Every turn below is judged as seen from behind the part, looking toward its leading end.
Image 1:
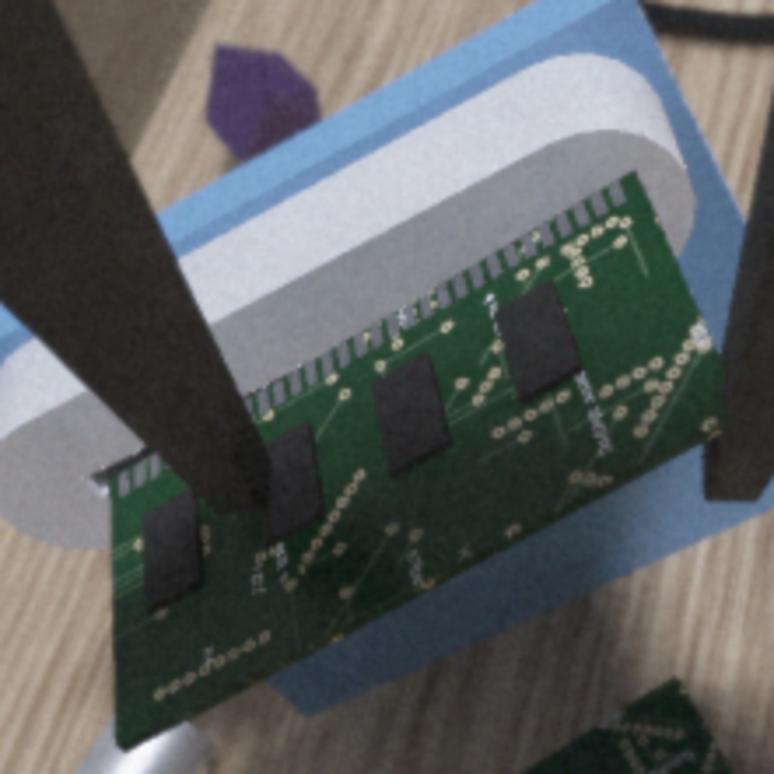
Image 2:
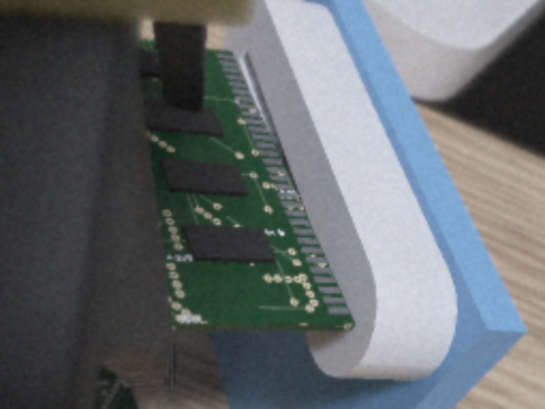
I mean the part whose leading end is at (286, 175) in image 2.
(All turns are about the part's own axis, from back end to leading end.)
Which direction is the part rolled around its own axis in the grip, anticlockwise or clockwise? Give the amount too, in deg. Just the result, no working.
27 degrees anticlockwise
